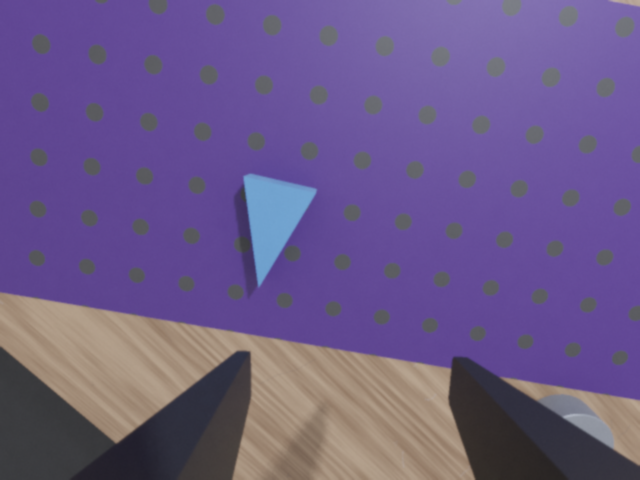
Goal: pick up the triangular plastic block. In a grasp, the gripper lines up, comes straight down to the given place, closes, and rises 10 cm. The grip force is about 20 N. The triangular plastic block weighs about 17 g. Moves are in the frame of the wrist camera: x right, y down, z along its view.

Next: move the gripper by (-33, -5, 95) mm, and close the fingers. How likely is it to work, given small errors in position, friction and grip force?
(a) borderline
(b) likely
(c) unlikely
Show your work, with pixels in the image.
Open fingertips: (220, 311) and (339, 314)
Their height above the table: 5 mm
Way in: clear.
Between the pads: nothing. They close 11 mm to the side of it.
Answer: c

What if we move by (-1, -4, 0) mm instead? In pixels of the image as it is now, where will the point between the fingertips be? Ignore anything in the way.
(348, 363)

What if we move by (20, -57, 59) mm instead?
(382, 218)

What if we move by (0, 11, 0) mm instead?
(350, 407)

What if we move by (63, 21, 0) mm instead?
(535, 437)

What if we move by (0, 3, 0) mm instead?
(350, 384)

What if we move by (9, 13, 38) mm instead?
(364, 378)

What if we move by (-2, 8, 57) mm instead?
(336, 353)

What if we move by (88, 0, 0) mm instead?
(607, 375)
